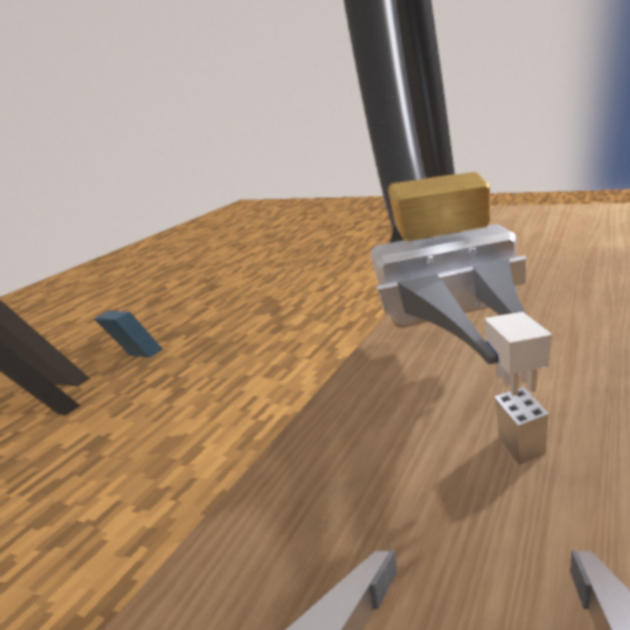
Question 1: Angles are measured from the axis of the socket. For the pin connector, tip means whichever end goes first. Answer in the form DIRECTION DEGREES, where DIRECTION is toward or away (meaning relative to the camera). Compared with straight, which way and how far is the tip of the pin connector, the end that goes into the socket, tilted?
toward 6.0
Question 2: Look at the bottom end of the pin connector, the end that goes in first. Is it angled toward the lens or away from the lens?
toward
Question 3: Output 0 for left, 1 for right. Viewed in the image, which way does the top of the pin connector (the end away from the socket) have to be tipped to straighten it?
0
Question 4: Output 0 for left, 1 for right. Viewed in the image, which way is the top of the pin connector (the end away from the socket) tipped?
1
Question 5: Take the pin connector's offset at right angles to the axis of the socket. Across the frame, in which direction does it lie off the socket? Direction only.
left
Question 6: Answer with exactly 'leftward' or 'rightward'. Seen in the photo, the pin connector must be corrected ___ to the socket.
rightward
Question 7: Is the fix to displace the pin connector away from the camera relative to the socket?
Yes
